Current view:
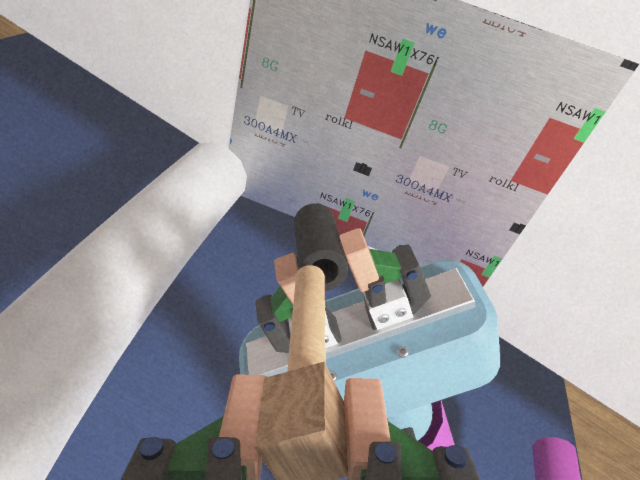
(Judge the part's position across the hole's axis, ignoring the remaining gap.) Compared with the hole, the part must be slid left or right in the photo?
Right
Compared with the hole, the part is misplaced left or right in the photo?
Left
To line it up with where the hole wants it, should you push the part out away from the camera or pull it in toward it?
Push out
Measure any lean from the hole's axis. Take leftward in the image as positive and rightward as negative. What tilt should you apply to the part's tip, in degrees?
5.5°
